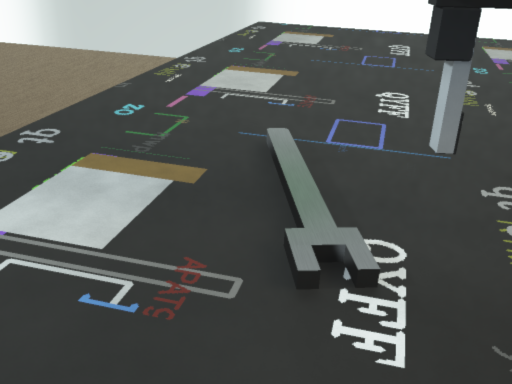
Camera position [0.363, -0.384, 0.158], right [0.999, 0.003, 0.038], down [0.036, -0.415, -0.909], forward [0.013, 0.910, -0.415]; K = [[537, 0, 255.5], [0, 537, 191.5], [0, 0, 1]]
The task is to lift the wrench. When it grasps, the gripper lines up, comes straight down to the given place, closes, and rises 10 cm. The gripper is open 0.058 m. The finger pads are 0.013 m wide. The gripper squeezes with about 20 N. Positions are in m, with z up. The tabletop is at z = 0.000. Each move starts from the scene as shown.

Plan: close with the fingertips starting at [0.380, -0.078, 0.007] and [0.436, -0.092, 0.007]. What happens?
It swings in the fingers, since they grip too far from its center of mass.

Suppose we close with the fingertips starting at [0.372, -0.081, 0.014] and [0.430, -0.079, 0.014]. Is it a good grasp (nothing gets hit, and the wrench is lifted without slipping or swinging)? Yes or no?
No

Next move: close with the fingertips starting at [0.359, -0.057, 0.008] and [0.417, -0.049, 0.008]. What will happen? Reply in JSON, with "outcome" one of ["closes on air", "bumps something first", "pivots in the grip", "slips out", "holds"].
{"outcome": "holds"}
